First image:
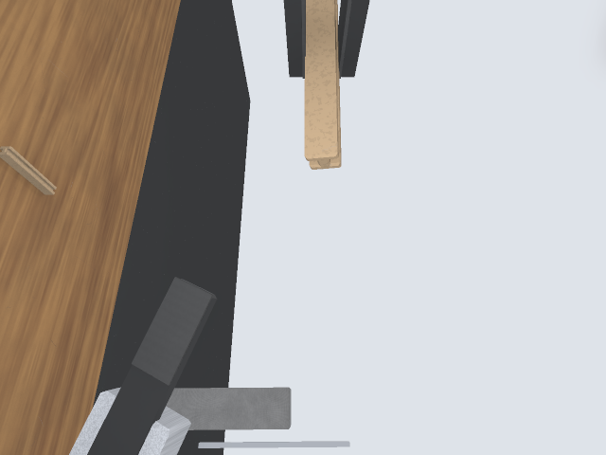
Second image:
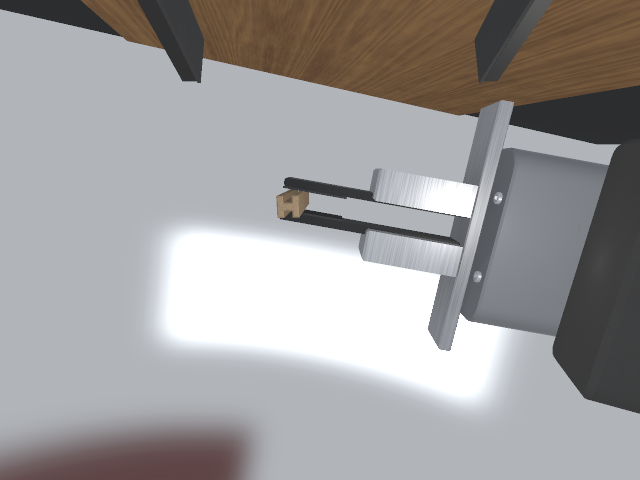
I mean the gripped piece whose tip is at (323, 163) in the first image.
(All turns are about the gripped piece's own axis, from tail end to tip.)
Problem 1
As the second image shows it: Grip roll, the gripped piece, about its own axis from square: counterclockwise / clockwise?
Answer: counterclockwise
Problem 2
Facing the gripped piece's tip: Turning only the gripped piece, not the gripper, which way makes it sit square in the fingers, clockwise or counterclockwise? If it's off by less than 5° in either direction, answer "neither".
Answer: clockwise
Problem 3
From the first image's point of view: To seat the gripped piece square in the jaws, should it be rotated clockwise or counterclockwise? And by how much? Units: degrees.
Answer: 12° clockwise
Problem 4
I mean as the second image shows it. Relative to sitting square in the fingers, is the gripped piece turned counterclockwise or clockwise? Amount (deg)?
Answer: 12° counterclockwise
